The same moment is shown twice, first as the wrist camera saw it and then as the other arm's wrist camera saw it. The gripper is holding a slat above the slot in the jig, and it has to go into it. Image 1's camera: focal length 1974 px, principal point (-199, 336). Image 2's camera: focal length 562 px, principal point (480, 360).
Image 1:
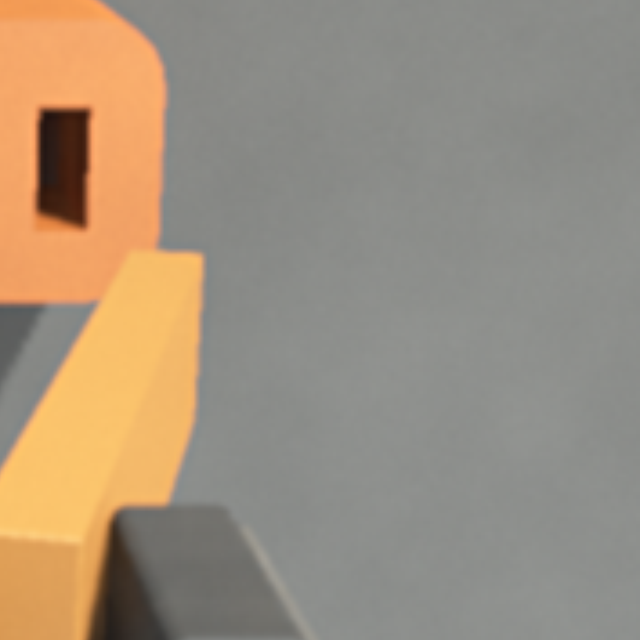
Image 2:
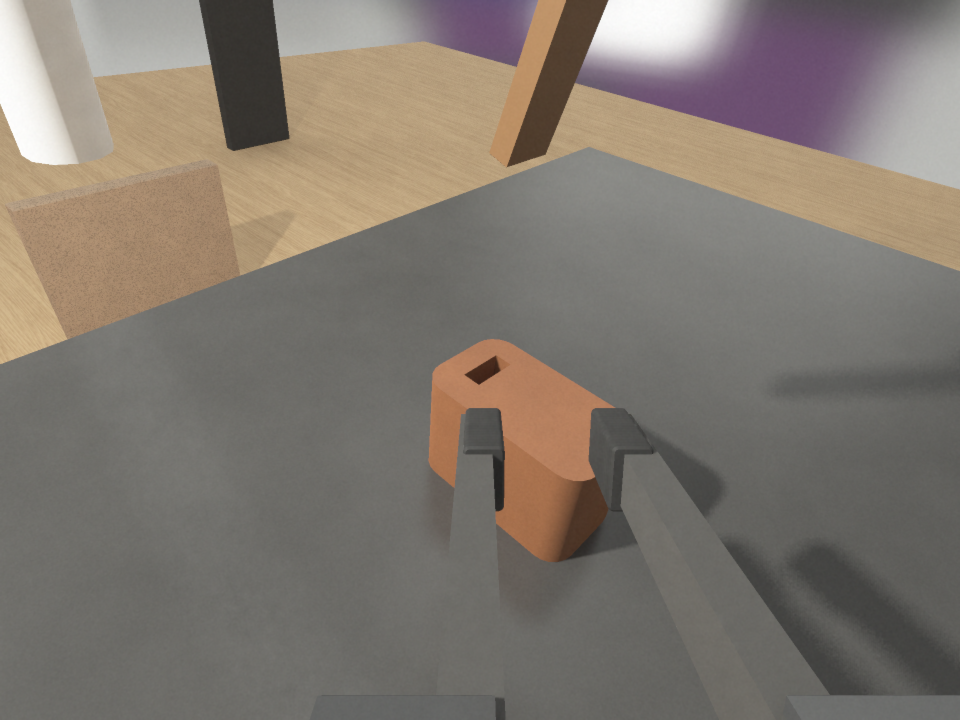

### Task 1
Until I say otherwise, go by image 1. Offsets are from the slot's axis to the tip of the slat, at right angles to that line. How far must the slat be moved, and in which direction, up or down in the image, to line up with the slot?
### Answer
1.5 mm up
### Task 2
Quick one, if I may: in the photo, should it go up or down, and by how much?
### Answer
Up, 1.5 mm
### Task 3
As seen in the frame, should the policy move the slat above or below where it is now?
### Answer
Above
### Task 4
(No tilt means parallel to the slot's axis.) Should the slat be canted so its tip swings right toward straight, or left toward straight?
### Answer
Left
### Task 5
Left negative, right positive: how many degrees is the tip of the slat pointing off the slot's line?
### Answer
16.1°
